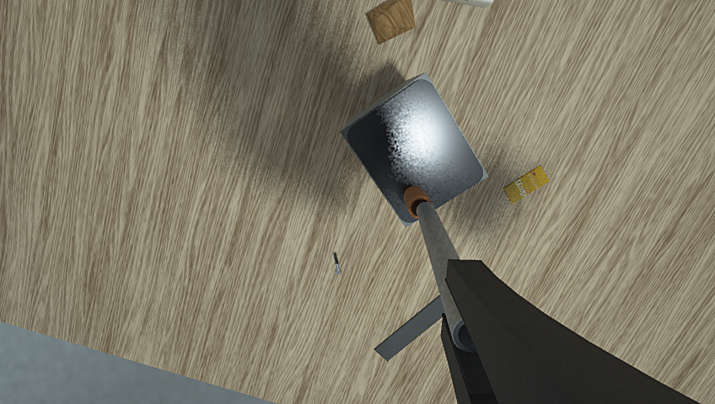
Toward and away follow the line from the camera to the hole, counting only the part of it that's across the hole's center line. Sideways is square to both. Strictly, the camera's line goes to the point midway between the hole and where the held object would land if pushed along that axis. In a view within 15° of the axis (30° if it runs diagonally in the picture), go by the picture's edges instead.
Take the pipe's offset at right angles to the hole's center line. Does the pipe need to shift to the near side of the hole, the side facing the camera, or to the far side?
near
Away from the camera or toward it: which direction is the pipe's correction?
Toward the camera.
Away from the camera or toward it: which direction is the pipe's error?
Away from the camera.
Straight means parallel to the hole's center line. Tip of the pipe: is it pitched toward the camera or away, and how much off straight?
Away, 4.1°
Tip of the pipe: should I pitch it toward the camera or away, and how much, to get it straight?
Toward, 4.1°
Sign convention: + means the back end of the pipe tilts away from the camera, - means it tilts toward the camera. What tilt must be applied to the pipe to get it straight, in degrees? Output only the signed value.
+4.1
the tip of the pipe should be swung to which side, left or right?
left
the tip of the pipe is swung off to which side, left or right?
right
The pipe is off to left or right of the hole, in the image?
Right
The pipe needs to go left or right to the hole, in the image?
Left
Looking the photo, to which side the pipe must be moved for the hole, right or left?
Left
